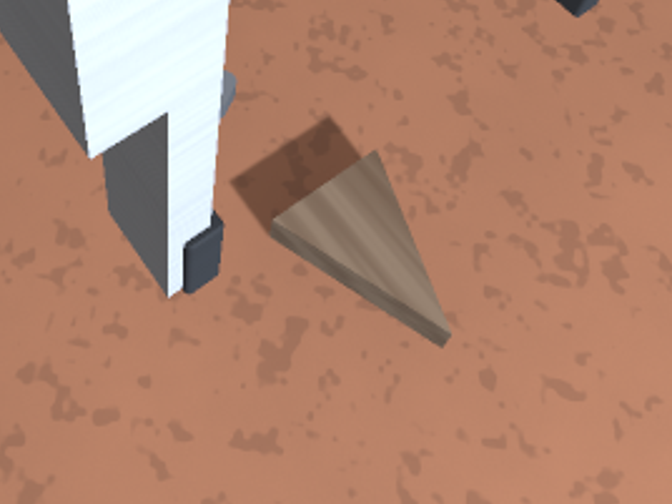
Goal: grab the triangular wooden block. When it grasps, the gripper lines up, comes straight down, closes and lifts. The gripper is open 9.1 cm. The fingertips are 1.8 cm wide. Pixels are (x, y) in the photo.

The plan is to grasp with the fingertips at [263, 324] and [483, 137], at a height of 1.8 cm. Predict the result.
A finger catches its edge, and pushes it aside.
